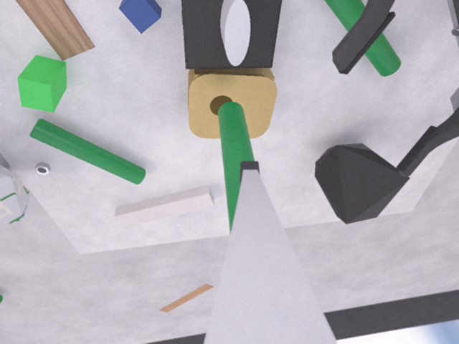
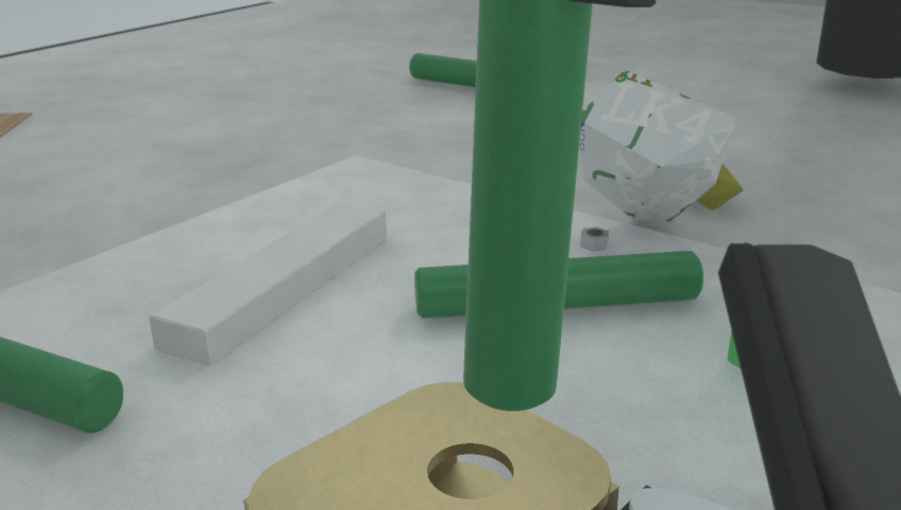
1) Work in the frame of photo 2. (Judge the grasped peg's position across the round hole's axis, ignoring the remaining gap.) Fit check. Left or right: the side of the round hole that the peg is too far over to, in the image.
Right

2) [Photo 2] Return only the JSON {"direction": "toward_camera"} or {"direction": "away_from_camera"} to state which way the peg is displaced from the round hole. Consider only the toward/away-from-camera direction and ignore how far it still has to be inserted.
{"direction": "toward_camera"}

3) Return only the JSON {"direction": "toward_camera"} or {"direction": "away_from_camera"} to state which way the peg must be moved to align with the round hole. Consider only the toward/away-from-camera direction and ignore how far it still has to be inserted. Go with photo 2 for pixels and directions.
{"direction": "away_from_camera"}

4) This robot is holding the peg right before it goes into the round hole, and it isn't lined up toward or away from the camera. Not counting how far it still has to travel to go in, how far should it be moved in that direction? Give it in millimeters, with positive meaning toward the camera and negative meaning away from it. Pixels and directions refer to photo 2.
-9 mm

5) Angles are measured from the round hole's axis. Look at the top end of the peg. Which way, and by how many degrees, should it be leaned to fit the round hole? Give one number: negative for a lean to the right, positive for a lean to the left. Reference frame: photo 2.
+2°
